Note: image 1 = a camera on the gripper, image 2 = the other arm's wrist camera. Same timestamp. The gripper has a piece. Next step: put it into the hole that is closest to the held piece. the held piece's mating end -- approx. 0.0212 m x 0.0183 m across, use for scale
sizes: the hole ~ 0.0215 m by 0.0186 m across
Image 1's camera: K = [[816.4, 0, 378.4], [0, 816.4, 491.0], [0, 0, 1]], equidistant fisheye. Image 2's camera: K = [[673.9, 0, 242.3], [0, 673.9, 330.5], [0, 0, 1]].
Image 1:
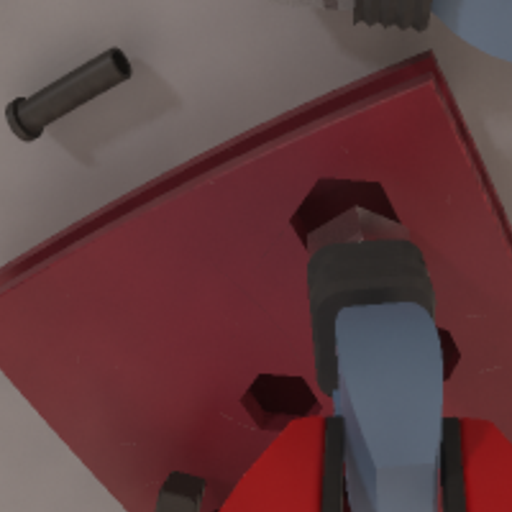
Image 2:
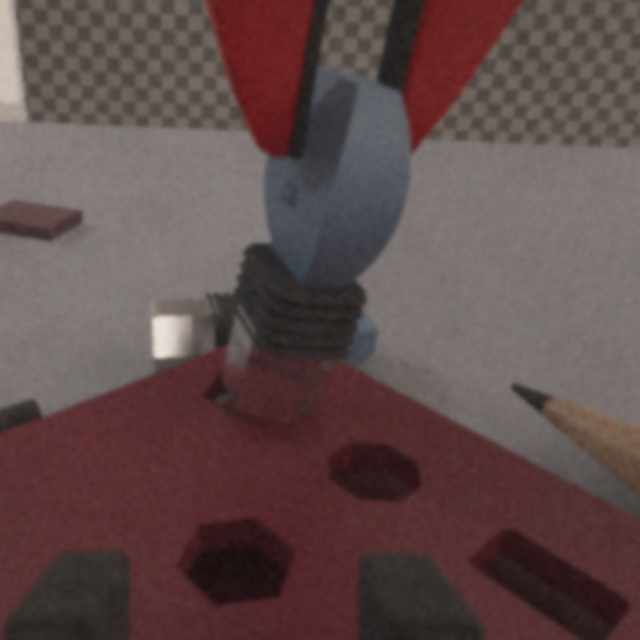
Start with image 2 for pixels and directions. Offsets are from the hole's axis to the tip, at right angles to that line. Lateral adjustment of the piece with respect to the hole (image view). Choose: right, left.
Left
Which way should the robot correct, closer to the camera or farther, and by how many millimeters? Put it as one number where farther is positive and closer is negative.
+3.8 mm
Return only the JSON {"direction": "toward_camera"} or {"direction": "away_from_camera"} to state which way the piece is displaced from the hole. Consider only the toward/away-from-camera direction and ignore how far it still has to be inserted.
{"direction": "toward_camera"}
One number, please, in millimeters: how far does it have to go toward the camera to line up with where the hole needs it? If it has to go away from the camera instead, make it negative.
-3.8 mm
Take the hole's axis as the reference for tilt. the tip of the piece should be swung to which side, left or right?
right
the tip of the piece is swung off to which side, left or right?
left
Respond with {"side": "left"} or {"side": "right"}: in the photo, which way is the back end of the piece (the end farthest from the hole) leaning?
{"side": "right"}
